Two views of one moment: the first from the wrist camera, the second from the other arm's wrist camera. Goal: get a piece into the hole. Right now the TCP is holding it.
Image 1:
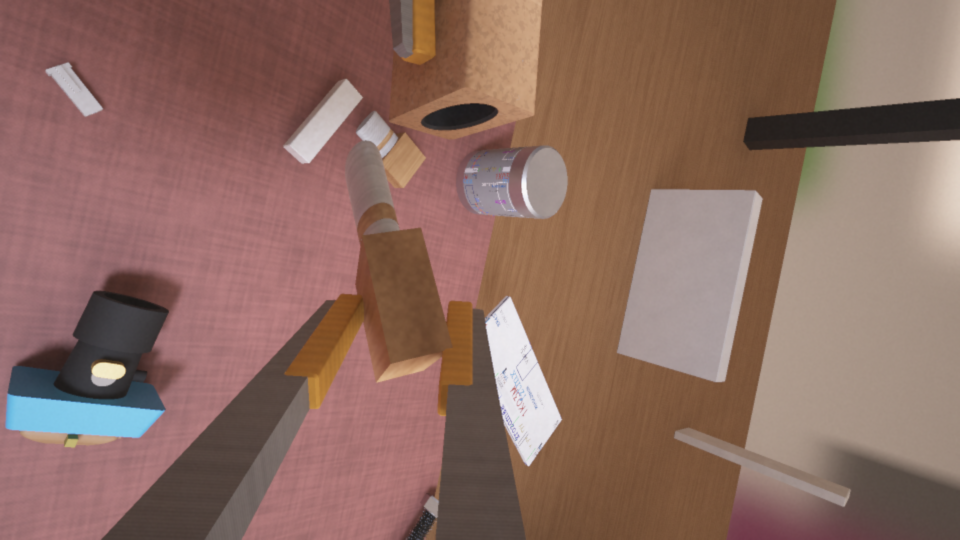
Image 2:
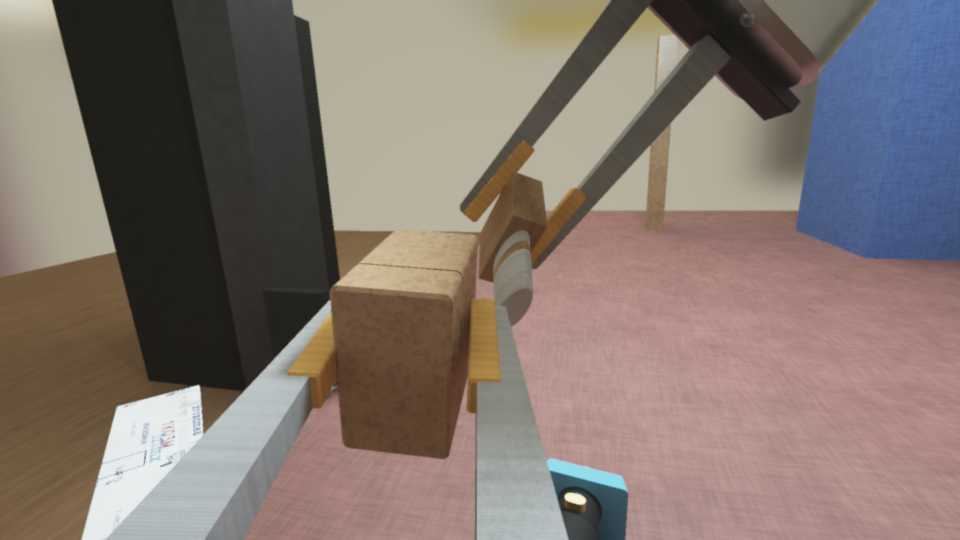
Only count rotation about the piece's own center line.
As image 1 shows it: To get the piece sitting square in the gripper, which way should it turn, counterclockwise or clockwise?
counterclockwise
